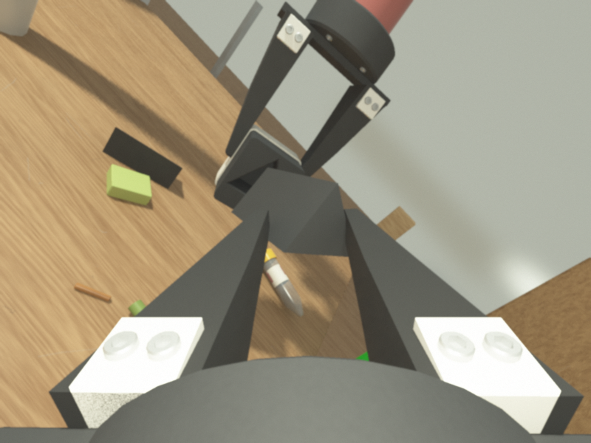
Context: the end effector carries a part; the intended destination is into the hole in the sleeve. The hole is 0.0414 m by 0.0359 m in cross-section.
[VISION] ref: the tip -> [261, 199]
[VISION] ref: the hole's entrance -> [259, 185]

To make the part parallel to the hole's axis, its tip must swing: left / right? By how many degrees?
Right, 19°
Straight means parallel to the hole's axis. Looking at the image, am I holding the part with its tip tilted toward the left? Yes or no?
Yes
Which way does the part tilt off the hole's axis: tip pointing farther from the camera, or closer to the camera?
Farther
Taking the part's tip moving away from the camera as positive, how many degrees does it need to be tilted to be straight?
-10°
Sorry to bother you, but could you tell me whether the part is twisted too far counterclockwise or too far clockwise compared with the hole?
Counterclockwise
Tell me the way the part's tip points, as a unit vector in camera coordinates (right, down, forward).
[-0.45, -0.23, 0.86]
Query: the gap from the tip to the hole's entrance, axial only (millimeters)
28.6 mm
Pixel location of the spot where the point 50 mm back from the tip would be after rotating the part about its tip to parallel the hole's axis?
[265, 234]
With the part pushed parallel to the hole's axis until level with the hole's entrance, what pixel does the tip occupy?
[259, 185]
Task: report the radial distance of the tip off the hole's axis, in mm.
0.3 mm
